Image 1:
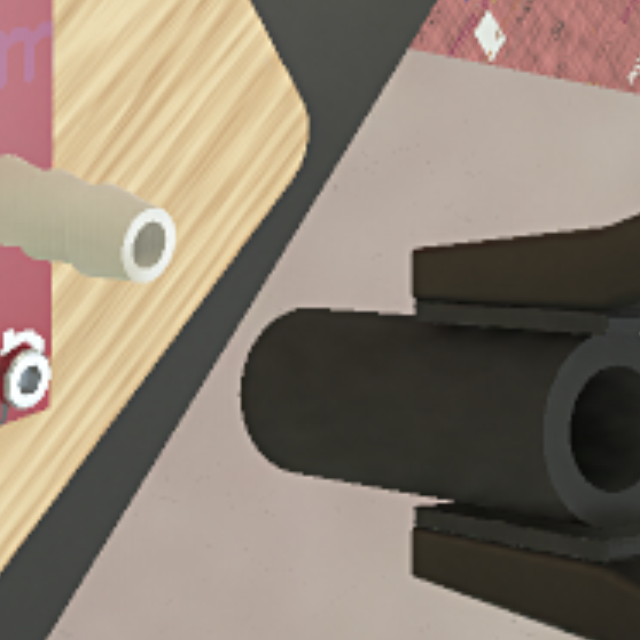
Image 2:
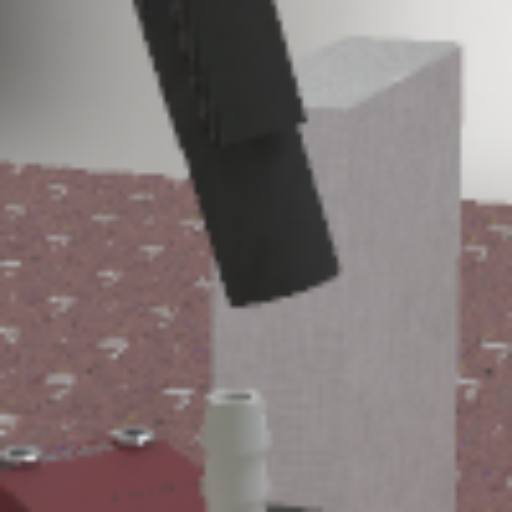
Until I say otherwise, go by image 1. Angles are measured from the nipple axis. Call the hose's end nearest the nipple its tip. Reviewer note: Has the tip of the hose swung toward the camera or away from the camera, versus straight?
The tip has swung 16° away from the camera.
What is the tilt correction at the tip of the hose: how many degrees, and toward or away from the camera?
16° toward the camera
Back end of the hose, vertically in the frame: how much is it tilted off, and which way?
8°, up
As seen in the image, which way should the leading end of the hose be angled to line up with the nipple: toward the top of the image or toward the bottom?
top
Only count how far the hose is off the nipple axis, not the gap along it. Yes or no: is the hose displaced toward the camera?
No
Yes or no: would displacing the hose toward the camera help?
Yes
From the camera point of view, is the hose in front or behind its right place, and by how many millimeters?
Behind, 7 mm
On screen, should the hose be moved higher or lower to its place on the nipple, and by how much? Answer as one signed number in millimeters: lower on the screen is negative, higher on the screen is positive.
+8 mm
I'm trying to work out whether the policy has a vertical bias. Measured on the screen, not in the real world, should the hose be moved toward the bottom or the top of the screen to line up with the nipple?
Top
